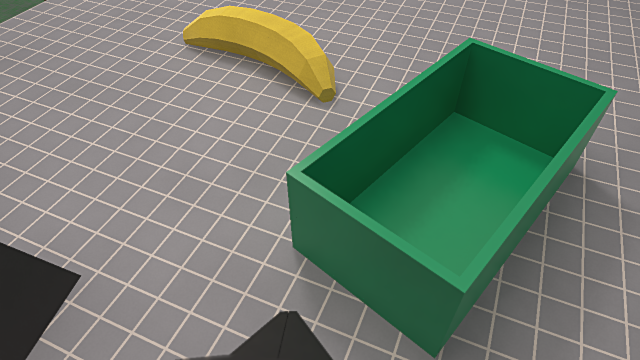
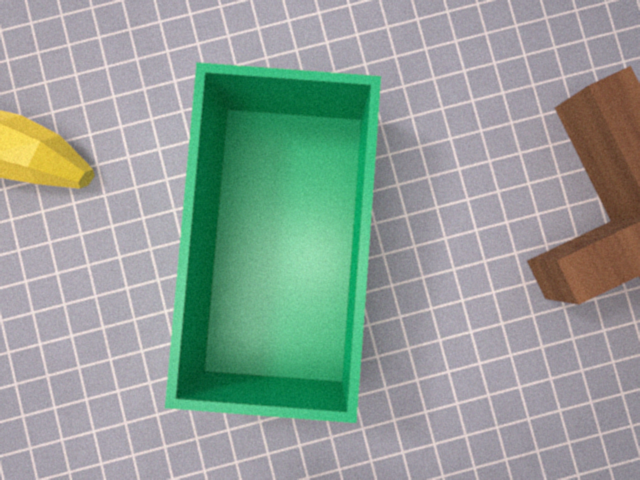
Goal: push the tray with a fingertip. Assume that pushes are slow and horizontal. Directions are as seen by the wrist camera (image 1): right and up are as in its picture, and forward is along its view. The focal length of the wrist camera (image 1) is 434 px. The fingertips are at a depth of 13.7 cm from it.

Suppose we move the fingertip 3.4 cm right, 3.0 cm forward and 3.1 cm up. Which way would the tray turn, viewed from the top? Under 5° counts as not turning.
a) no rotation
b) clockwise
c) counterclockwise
a

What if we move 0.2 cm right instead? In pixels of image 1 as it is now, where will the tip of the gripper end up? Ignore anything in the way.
(297, 324)

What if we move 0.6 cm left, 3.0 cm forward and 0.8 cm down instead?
(279, 319)

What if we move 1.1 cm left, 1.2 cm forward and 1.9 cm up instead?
(258, 257)

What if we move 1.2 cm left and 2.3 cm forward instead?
(260, 304)

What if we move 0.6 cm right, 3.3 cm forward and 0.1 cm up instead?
(311, 293)

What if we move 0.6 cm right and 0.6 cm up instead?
(308, 305)

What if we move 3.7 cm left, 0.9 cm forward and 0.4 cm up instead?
(179, 305)
